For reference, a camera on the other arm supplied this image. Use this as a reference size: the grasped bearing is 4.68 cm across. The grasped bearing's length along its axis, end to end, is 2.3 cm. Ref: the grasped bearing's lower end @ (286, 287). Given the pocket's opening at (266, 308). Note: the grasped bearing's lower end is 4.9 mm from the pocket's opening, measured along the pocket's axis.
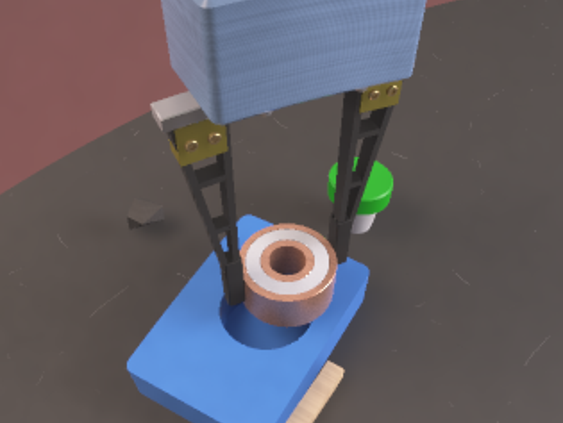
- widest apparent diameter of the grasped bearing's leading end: 93 px
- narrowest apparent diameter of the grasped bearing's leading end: 75 px
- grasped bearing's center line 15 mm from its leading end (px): (287, 269)
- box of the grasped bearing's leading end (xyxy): [240, 252, 332, 326]

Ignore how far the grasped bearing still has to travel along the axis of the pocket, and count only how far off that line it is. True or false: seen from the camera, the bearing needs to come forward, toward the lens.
True

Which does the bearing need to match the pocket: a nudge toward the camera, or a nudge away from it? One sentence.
It needs a nudge toward the camera.
